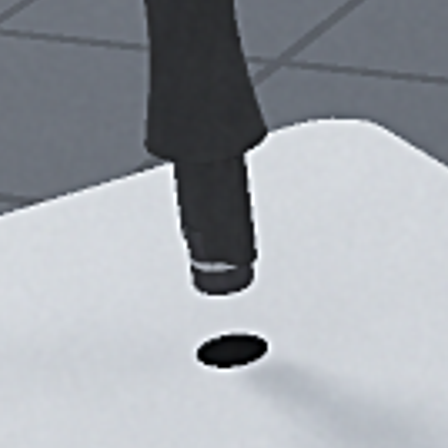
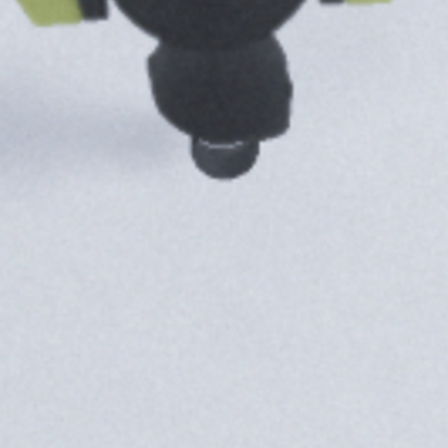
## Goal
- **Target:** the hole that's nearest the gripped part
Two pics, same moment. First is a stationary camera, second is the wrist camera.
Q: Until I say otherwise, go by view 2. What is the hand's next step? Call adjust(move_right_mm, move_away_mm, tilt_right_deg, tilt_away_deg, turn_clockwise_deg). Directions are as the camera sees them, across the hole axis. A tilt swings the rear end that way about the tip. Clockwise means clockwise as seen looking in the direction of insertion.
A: adjust(0.0, 0.0, 0, 0, 0)
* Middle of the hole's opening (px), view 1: [232, 350]
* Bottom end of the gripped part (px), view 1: [223, 282]
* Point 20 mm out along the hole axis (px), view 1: [213, 195]
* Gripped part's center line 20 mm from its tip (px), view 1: [204, 123]
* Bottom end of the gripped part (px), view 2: [223, 125]
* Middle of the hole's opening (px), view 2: [224, 146]
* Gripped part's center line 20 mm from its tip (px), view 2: [218, 69]
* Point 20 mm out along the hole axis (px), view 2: [221, 96]
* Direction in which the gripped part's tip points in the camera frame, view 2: [-0.04, 0.24, 0.97]
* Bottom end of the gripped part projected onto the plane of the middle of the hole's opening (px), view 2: [224, 146]
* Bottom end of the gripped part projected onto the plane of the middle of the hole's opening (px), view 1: [232, 350]

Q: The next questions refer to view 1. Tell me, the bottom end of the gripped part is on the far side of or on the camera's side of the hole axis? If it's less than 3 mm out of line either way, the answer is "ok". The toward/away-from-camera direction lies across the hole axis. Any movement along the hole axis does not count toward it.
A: ok

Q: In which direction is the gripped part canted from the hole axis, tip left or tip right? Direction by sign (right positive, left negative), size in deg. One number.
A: 0

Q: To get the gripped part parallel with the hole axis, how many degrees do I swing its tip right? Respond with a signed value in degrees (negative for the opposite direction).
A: 0
